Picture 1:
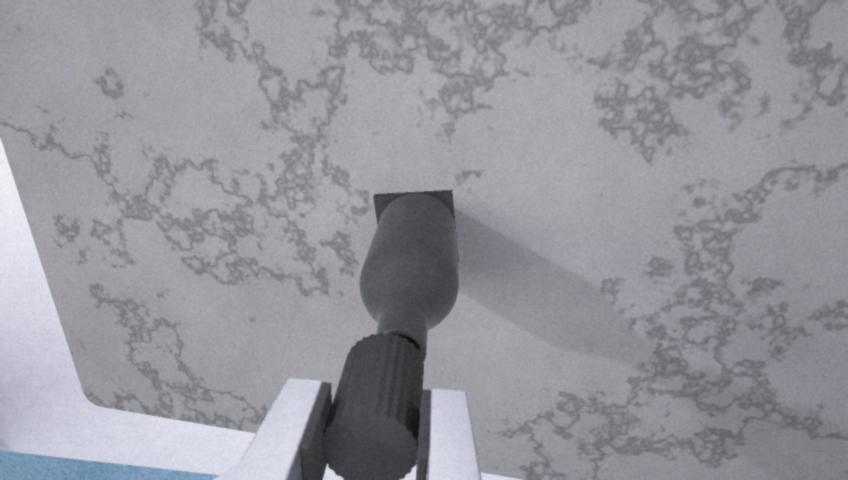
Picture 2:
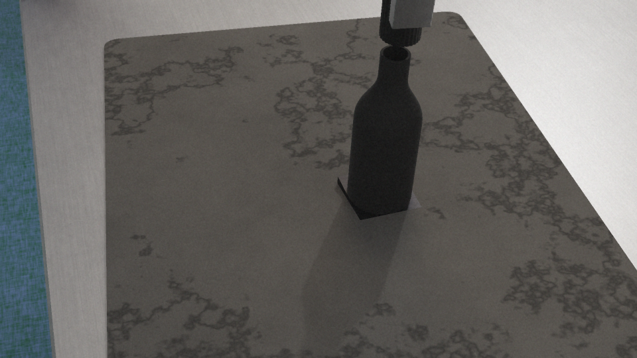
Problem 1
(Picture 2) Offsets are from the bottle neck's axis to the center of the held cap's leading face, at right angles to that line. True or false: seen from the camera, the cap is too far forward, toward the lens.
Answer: False
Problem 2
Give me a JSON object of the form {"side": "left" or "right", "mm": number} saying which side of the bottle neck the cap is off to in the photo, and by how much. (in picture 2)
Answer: {"side": "right", "mm": 1.1}
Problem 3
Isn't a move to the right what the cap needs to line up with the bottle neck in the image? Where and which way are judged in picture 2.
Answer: No
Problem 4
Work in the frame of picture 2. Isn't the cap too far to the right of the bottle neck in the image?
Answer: Yes
